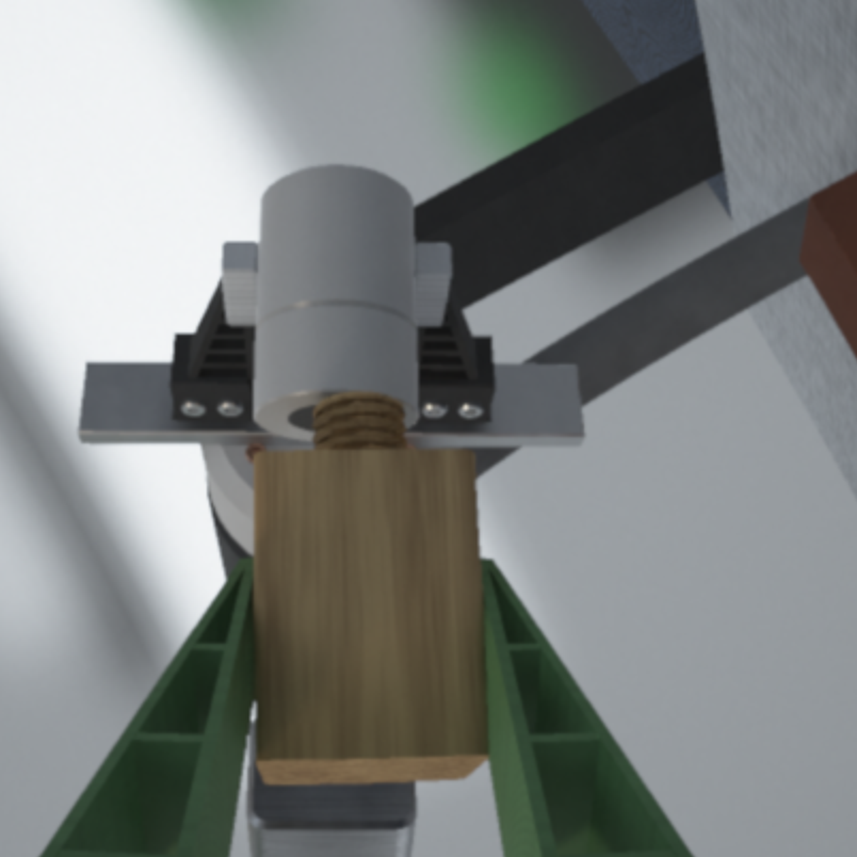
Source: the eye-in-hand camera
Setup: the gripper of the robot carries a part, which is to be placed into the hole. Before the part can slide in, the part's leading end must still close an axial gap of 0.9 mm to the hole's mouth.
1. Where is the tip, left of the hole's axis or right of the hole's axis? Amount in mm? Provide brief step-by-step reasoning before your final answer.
Tip at [358, 409], hole at [335, 419]
Gap along the axis ≈ 0.9 mm
Pushed straight in, it lands at [358, 404]
Its miss has a component of 22.8 px right
Scale that way ≈ 5.82 px/mm
Offset = 22.8 / 5.82 = 3.9 mm
Answer: 3.9 mm right
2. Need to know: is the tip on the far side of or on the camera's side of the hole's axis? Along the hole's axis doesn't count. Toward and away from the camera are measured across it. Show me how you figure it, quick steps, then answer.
Tip at [358, 409], hole at [335, 419]
Gap along the axis ≈ 0.9 mm
Pushed straight in, it lands at [358, 404]
Its miss has a component of 14.8 px towards the camera
Scale that way ≈ 1.84 px/mm
Offset = 14.8 / 1.84 = 8.0 mm
Answer: camera's side
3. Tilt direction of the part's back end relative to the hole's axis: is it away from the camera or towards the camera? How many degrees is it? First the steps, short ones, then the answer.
If it were straight, the part would be seen about 71° from end-on
It's seen about 66° from end-on
Its back end leans 71 - 66 = 5° towards the camera, so its tip points away from the camera
Answer: 5 degrees towards
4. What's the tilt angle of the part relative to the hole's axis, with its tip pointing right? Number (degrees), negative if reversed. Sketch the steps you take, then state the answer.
Tip at [358, 409]
50 mm back along its center line: [367, 705]
If it were straight, that would be at [360, 709]
The difference has a component of 6.5 px right
At about 6.41 px/mm, that's 6.5 / 6.41 = 1.0 mm
Its back end leans asin(1.0 / 50) = 1° that way, so its tip points left
Answer: -1
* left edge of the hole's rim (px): [287, 419]
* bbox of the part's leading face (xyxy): [316, 391, 401, 426]
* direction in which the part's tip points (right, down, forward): [-0.03, -0.91, 0.40]
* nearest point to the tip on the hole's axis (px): [335, 424]
